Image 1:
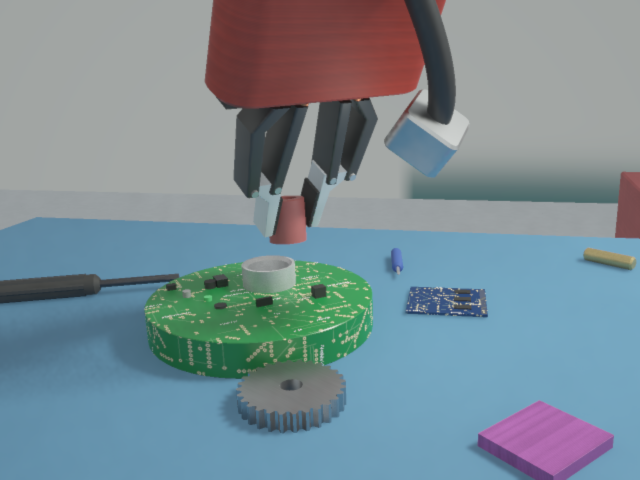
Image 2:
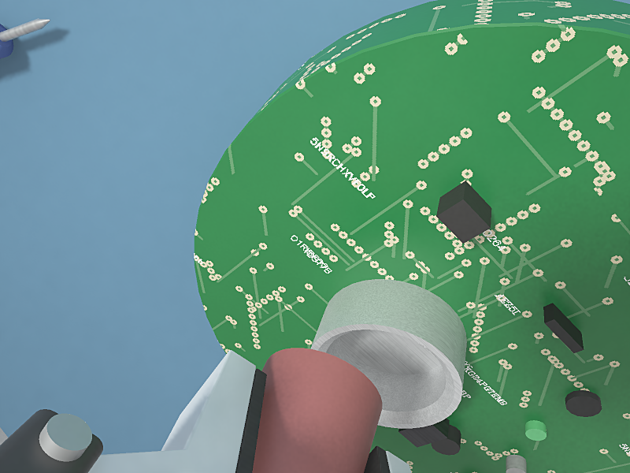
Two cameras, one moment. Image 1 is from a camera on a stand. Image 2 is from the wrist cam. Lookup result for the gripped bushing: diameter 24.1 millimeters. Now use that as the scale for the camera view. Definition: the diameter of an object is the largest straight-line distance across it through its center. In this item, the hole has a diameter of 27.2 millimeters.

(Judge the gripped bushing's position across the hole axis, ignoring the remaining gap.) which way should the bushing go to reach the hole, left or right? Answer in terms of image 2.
right
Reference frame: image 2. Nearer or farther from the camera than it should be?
nearer
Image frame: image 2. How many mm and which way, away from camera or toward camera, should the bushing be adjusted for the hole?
8.8 mm away from the camera.
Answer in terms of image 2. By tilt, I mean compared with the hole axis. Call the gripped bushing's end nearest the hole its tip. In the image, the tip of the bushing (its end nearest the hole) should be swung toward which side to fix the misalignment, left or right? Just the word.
left
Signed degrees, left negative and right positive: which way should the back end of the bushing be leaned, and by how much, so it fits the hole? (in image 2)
+3°
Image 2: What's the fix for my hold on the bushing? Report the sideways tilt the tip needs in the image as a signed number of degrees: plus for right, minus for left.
-3°
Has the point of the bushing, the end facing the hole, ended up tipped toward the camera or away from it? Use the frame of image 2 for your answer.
Toward the camera
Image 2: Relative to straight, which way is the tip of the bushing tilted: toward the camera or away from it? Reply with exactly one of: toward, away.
toward
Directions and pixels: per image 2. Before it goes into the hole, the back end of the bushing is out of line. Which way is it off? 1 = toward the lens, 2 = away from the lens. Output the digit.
2
